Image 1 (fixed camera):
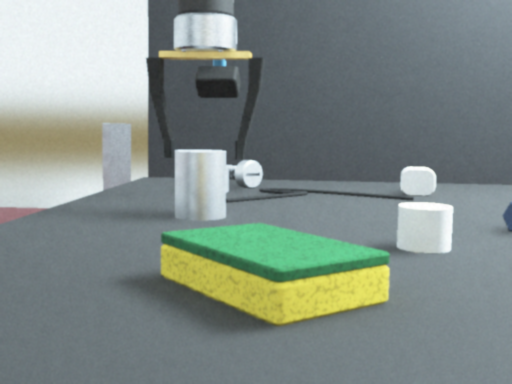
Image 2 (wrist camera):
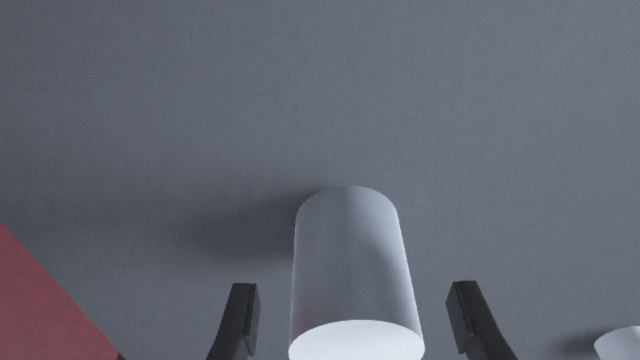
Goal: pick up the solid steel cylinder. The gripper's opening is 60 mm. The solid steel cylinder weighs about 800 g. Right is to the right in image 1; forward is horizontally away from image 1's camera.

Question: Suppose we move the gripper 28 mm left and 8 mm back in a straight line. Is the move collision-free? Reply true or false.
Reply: false
